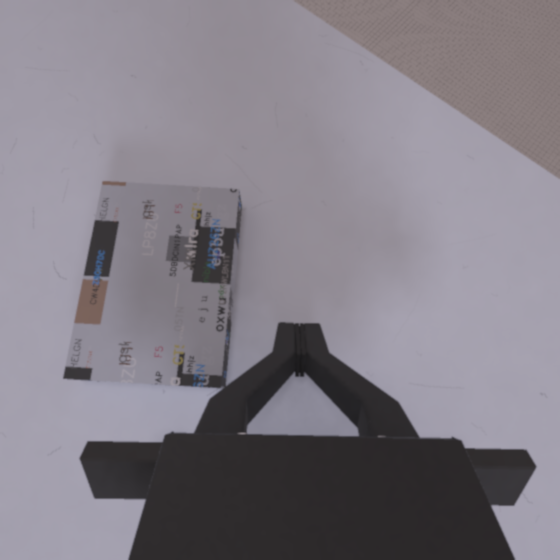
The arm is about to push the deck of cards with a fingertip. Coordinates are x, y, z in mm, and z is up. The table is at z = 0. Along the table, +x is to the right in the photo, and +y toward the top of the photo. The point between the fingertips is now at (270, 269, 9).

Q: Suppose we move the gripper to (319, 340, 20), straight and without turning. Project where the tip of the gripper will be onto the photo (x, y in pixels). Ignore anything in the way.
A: (411, 162)

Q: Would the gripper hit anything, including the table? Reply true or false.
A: false

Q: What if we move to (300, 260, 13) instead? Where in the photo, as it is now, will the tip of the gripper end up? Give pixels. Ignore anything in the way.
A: (376, 356)

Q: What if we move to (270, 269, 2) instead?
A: (297, 336)

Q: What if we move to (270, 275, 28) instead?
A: (301, 310)
